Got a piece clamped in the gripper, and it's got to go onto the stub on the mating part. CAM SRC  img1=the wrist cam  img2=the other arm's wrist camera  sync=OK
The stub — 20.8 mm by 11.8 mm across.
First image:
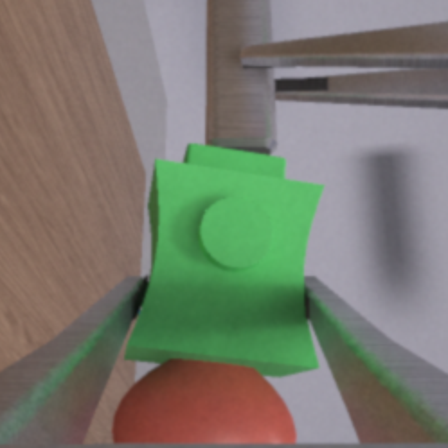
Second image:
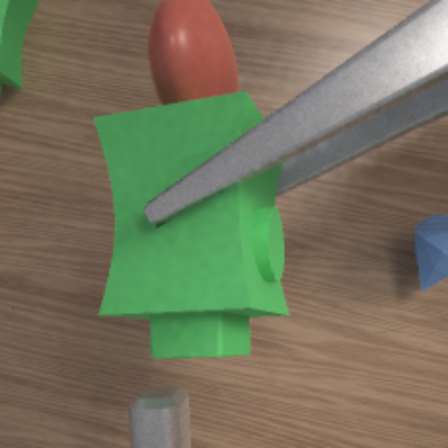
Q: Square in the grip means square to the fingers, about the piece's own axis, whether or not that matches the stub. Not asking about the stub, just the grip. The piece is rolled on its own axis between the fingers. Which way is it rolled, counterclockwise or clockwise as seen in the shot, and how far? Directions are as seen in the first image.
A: Clockwise, 10°

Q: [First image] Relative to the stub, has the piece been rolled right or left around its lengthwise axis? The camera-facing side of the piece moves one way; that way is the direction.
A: right

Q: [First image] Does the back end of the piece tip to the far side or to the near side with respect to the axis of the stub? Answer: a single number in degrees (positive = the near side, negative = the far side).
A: 0

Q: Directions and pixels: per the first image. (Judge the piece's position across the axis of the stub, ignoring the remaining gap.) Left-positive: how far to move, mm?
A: -2.6 mm

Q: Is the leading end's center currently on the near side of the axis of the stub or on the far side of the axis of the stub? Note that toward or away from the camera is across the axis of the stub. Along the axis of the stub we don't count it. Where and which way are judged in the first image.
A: near side

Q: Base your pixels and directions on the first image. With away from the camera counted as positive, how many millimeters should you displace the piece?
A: 10.3 mm

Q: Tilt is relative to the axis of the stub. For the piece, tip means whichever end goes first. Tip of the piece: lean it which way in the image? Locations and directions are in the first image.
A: Left

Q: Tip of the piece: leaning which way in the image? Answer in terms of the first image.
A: Right
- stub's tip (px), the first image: (241, 152)
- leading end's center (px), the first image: (232, 162)
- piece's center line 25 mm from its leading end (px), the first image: (223, 253)
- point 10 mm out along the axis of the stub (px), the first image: (242, 184)
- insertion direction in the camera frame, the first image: [0.00, -0.92, 0.40]
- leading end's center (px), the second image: (203, 356)
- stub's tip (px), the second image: (159, 391)
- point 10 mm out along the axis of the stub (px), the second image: (157, 349)
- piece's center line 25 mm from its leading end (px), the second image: (200, 249)
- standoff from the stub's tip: 7.7 mm
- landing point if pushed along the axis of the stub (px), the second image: (204, 389)
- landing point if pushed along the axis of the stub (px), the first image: (231, 136)

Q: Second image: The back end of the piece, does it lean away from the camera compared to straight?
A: Yes
